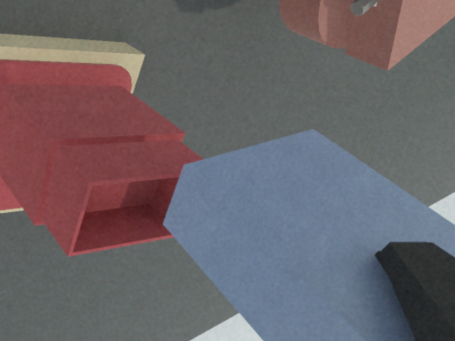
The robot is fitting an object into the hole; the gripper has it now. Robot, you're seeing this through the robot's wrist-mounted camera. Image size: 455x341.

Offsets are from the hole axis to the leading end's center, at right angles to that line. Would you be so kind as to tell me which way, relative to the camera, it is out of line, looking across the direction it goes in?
Away from the camera
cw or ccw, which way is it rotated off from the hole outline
ccw
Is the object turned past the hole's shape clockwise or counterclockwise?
counterclockwise
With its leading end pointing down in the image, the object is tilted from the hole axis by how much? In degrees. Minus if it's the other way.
-3.5
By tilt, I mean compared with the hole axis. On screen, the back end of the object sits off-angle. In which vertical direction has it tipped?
Down
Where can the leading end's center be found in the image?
(235, 177)
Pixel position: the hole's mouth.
(142, 213)
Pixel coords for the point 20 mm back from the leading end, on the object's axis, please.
(293, 229)
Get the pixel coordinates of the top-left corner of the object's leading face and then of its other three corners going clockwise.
(183, 164), (313, 128), (276, 188), (162, 223)
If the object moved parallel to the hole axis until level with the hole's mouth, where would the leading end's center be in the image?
(202, 153)
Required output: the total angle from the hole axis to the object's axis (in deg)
3.6°
